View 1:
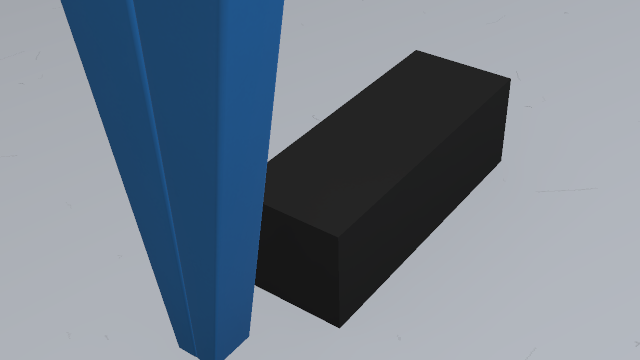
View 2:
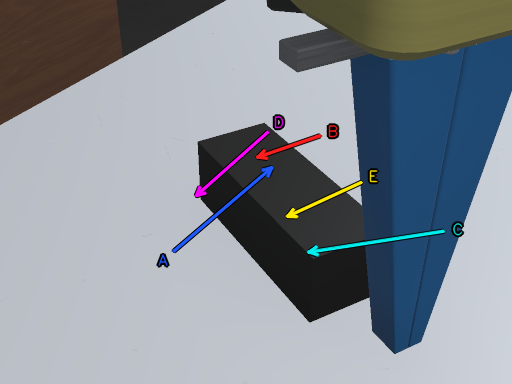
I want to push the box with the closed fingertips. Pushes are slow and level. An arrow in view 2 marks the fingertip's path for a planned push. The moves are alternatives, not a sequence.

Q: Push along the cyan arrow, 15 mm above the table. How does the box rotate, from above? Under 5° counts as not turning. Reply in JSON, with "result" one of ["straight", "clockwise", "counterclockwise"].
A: {"result": "clockwise"}

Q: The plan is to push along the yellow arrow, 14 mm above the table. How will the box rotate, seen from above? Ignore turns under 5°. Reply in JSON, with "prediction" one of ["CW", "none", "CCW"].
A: {"prediction": "none"}
